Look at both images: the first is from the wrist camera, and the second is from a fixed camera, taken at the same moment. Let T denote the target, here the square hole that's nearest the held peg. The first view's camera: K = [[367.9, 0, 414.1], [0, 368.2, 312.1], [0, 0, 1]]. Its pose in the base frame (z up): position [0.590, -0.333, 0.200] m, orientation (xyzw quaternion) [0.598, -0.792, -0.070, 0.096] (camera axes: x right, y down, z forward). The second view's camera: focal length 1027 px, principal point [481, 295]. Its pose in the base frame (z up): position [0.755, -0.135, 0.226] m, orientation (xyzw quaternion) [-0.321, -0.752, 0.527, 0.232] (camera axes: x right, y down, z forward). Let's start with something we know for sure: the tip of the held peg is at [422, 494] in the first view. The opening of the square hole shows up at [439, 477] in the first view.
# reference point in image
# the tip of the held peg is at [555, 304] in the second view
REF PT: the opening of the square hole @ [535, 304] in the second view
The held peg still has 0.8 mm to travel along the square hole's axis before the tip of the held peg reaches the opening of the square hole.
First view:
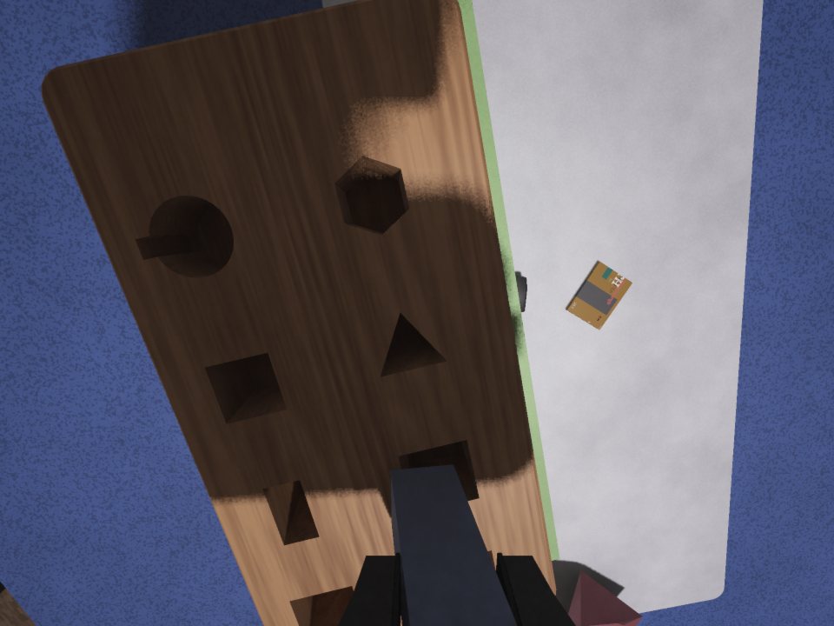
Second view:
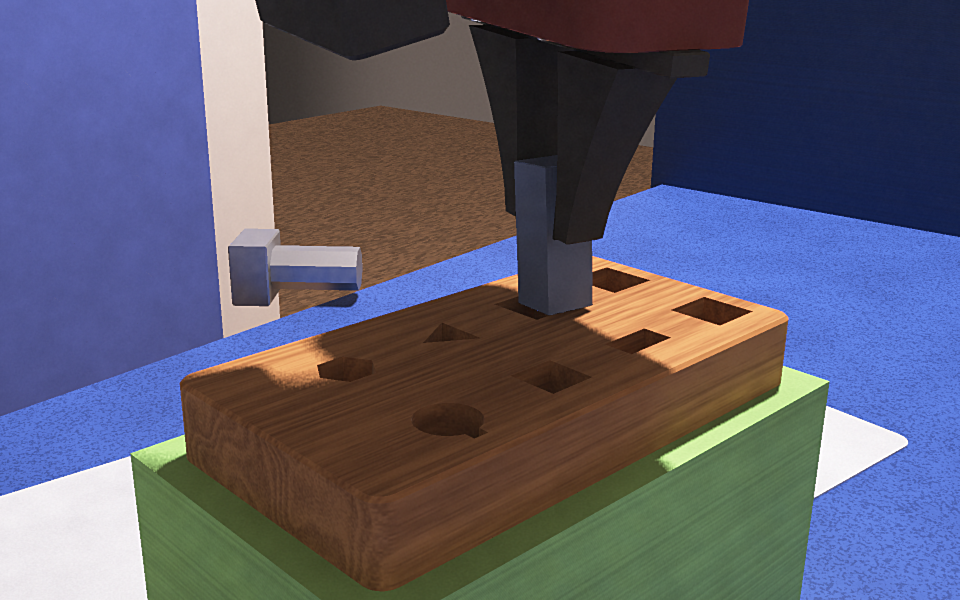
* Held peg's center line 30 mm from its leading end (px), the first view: [448, 605]
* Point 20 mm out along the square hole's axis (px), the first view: [452, 540]
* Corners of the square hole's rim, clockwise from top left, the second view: [494, 304], [534, 291], [577, 305], [536, 319]
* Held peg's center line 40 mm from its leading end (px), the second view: [552, 176]
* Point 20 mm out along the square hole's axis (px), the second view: [537, 243]
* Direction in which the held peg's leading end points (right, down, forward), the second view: [0.04, 0.96, 0.28]
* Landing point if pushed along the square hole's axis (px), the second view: [555, 307]
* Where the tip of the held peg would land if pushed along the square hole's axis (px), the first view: [421, 491]
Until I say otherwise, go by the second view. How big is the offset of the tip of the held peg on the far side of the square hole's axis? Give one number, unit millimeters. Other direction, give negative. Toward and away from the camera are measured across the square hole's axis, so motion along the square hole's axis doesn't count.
-2
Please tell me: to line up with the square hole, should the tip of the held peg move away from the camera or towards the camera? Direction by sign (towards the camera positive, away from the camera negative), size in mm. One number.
-2
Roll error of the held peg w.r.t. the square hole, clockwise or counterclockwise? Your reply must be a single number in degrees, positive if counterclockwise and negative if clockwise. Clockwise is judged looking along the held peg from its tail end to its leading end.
-13
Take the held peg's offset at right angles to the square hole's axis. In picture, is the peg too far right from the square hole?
Yes
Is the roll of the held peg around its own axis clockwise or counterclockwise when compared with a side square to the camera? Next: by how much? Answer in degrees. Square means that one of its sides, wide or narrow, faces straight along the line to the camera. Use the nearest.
Counterclockwise, 35 degrees
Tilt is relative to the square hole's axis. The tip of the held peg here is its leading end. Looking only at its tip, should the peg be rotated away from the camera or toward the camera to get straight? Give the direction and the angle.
Away from the camera, 3°
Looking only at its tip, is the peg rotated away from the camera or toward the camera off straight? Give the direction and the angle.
Toward the camera, 3°
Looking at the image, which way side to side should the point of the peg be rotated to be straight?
Left
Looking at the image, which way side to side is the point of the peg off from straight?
Right
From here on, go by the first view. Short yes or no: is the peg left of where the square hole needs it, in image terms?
Yes
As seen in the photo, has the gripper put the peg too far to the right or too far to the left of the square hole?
It has put it too far to the left.
